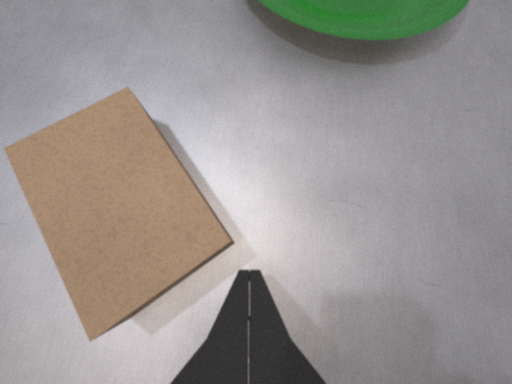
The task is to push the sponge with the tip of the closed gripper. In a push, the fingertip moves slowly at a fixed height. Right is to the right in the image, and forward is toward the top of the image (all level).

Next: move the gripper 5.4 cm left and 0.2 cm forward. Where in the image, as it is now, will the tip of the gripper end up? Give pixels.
(144, 277)

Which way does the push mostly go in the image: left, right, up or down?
left

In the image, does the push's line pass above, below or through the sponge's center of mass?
Below it

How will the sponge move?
It slides, and turns clockwise by about 20° (seen from above).
